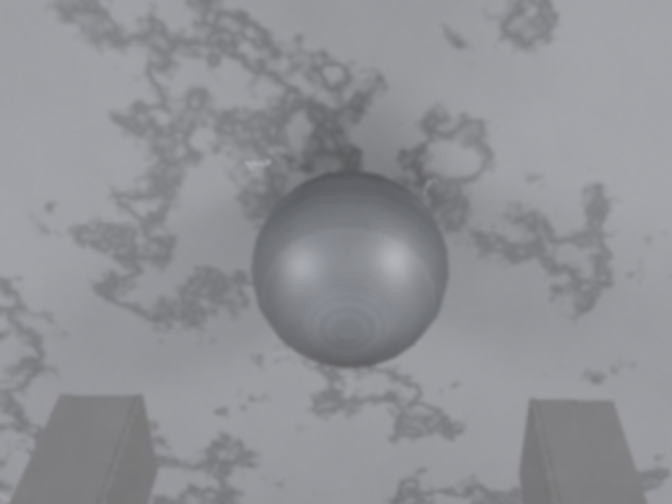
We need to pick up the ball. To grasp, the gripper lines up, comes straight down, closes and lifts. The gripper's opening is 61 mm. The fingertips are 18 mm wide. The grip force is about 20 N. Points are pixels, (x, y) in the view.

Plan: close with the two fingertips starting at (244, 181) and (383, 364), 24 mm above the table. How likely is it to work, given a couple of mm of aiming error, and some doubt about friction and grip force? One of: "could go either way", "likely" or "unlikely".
likely
